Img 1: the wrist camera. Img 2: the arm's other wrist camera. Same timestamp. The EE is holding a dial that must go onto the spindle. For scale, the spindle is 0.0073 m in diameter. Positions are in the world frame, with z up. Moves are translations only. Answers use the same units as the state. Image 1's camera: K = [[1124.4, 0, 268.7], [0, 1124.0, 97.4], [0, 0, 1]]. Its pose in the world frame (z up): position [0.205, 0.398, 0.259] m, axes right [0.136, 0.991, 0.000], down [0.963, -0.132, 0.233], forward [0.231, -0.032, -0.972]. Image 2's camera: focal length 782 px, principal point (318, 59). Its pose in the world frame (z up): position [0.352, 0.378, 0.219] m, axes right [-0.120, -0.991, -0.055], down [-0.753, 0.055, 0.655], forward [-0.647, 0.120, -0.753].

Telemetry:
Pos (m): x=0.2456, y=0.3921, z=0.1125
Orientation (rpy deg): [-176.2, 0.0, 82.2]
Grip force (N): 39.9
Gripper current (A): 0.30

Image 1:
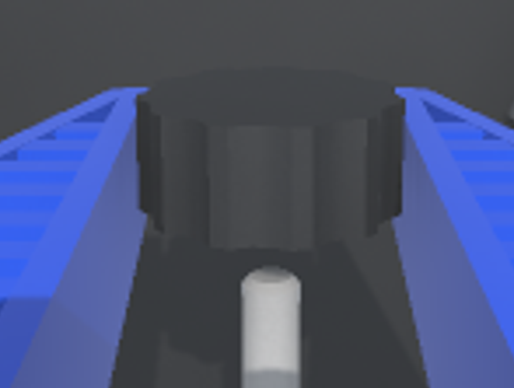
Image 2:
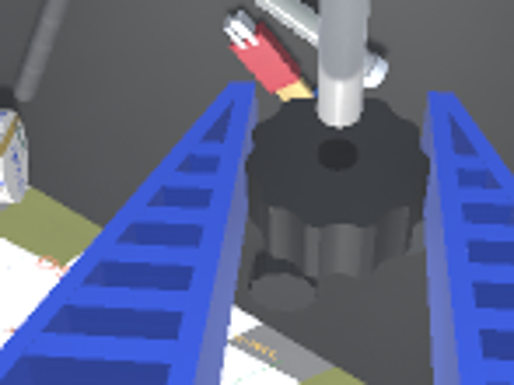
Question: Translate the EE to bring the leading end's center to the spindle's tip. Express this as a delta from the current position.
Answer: x=0.0095, y=-0.0012, z=0.0000

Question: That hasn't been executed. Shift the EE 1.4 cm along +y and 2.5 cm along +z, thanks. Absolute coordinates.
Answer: x=0.2456, y=0.4061, z=0.1375
